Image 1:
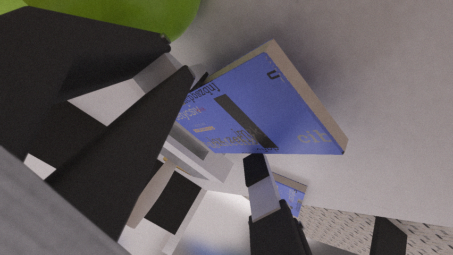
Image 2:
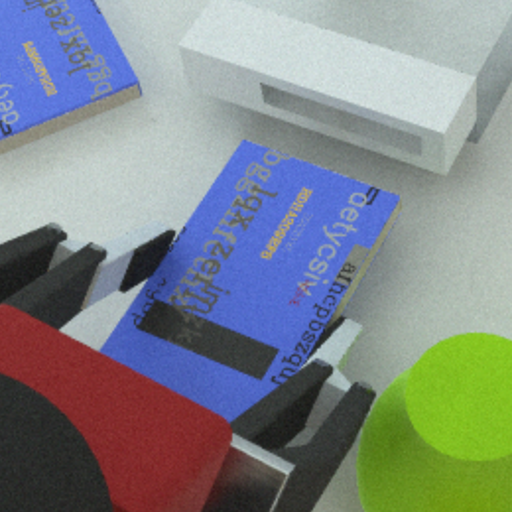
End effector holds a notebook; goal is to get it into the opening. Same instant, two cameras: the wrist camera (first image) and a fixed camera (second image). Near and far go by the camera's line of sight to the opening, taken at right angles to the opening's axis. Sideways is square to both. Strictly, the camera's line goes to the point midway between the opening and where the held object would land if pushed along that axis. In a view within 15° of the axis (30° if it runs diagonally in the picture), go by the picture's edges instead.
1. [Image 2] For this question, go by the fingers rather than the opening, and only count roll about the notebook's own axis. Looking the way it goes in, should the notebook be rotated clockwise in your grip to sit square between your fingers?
Yes

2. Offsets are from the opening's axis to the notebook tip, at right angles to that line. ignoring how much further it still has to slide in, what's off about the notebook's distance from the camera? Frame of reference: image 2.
it's too far

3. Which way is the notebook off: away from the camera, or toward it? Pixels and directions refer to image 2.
away
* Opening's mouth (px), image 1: (181, 136)
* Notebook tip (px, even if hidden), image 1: (192, 128)
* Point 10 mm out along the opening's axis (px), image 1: (185, 136)
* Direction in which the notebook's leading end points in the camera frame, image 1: [-0.57, 0.11, 0.81]
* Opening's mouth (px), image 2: (340, 119)
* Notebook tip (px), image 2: (322, 173)
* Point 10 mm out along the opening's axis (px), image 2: (328, 139)
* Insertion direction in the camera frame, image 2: [0.43, -0.73, 0.54]
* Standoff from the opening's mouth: 0.0210 m
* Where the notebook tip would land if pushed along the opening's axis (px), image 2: (348, 132)
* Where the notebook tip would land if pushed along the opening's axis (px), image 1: (183, 130)
